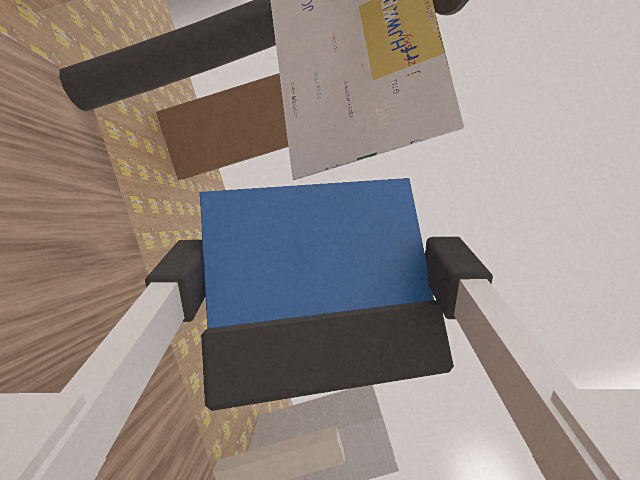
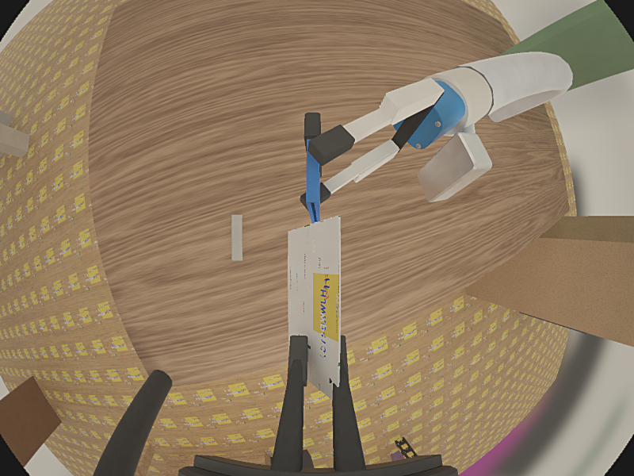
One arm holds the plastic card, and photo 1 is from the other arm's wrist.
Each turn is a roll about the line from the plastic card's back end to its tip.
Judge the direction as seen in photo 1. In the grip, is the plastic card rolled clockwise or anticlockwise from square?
anticlockwise
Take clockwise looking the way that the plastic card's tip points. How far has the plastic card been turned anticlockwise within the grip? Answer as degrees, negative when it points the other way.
-30
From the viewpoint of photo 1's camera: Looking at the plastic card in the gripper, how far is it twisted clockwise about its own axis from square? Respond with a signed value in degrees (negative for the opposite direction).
-30
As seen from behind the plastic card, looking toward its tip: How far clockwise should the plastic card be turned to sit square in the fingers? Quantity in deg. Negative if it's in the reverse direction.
-30
